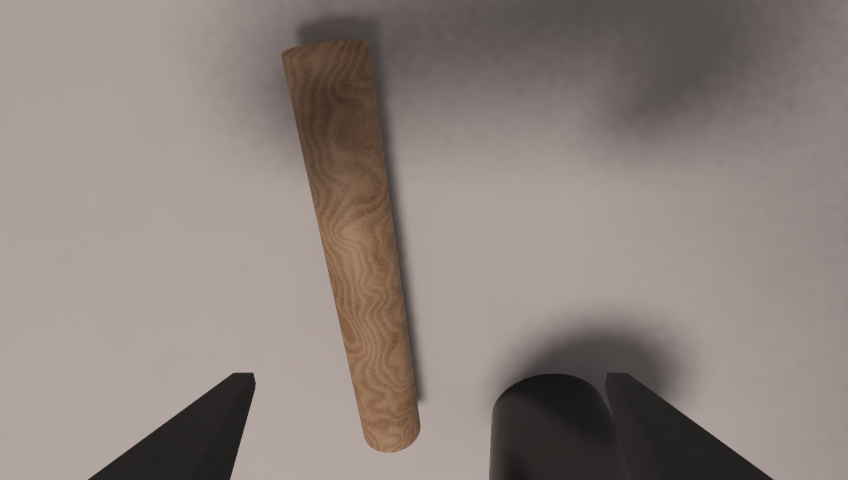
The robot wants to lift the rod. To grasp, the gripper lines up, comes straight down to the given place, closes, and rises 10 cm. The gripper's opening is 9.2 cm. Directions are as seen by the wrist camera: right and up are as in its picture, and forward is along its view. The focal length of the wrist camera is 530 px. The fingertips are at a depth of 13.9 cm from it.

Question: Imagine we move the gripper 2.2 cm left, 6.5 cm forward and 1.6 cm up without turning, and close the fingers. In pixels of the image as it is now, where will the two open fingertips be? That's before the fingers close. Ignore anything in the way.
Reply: (250, 293) and (489, 293)

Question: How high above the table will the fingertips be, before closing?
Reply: 2.4 cm

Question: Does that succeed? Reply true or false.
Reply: false
